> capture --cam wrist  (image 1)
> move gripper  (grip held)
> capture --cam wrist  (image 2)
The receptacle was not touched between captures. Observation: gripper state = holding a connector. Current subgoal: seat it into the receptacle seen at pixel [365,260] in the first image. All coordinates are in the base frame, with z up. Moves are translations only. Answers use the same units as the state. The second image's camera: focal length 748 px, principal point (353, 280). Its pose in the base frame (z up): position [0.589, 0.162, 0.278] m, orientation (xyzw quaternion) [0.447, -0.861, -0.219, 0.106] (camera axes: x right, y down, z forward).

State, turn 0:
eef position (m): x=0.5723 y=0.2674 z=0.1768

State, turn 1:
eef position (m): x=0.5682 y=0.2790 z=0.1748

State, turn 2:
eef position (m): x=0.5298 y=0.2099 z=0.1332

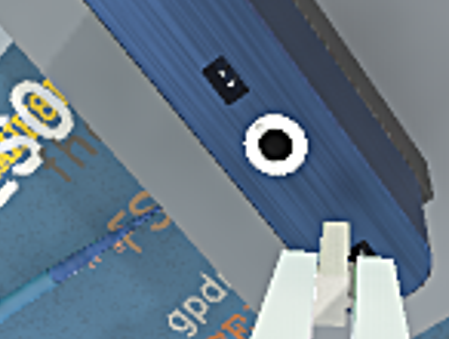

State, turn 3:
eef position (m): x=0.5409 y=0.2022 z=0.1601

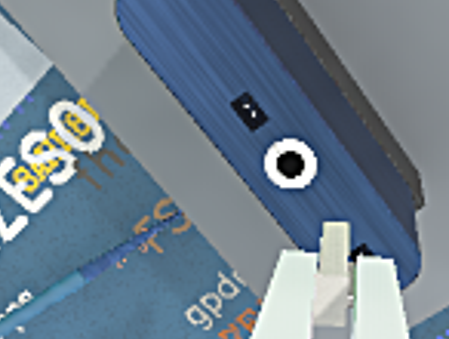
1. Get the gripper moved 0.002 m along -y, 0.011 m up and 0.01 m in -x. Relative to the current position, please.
x=-0.0100 y=-0.0020 z=0.0110
